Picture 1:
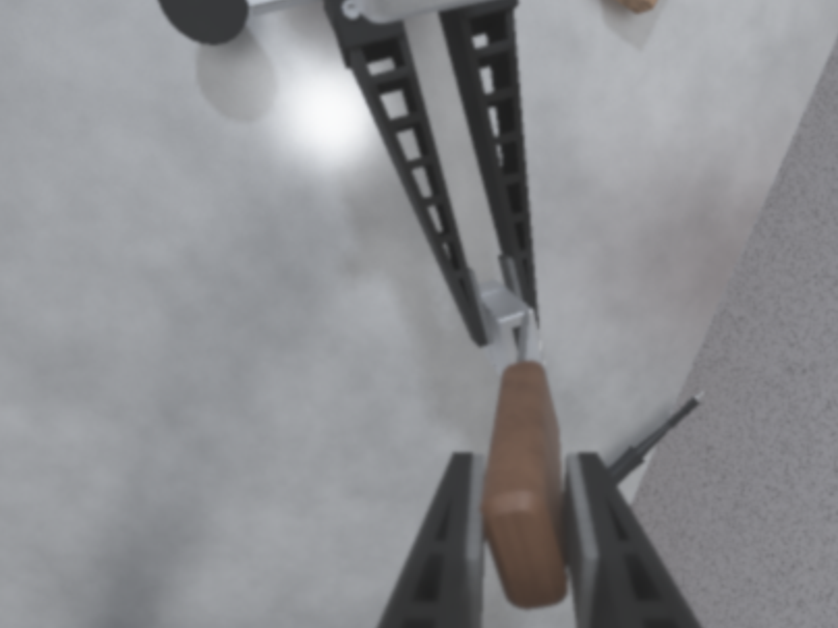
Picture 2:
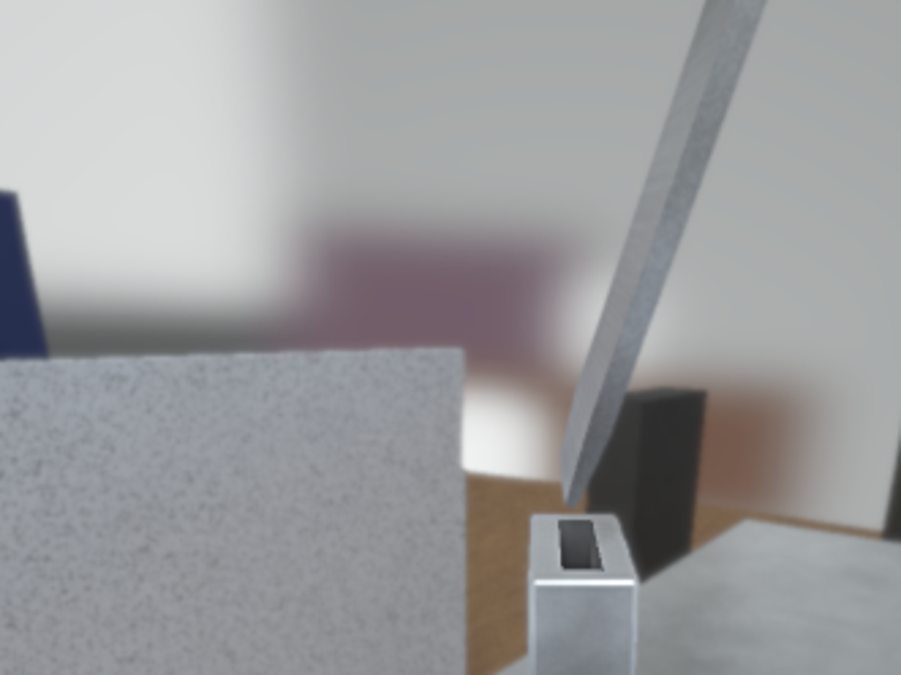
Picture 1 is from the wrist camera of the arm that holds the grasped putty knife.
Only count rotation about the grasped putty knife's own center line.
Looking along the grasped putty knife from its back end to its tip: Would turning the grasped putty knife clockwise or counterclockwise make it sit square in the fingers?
clockwise
